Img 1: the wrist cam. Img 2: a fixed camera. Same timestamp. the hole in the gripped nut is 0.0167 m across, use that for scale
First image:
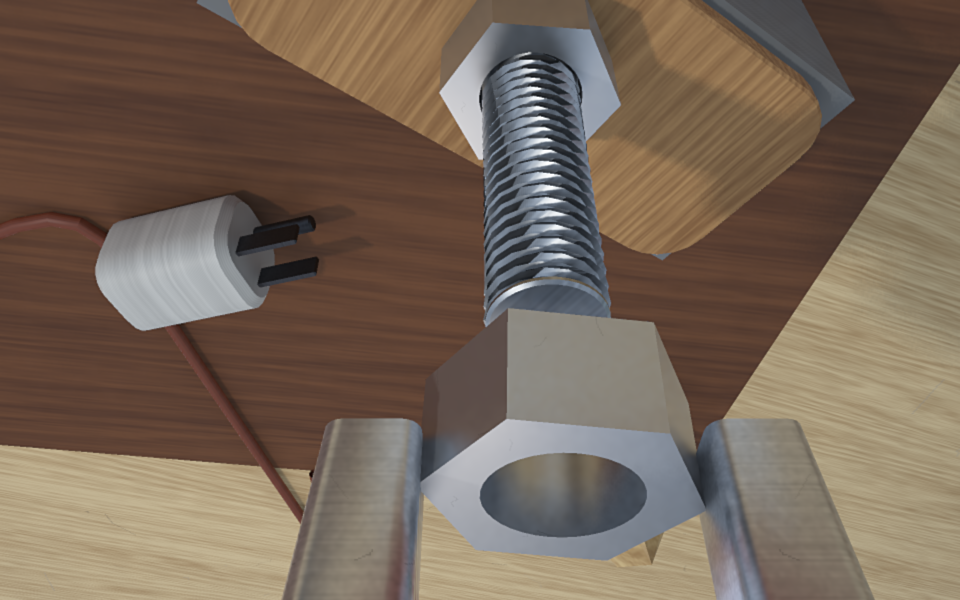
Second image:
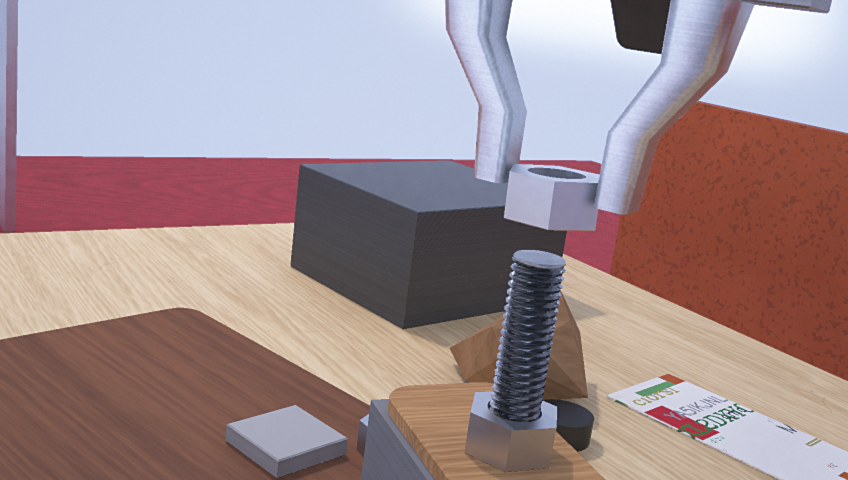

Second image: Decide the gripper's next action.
Shift the gripped nut 1 mm to the left and 2 mm toward the viewer. Then guide it straight on.
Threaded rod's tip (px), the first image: (548, 325)
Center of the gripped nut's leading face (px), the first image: (558, 389)
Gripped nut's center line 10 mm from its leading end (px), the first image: (561, 467)
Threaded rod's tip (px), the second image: (540, 257)
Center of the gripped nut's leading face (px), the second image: (550, 219)
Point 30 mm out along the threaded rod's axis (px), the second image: (556, 155)
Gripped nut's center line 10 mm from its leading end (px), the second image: (554, 185)
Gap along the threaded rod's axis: 11 mm
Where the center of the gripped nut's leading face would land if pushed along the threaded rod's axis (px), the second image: (544, 256)
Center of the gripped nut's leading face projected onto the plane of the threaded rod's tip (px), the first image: (552, 314)
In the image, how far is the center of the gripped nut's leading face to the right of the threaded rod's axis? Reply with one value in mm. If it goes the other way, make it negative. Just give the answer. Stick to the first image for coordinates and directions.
1
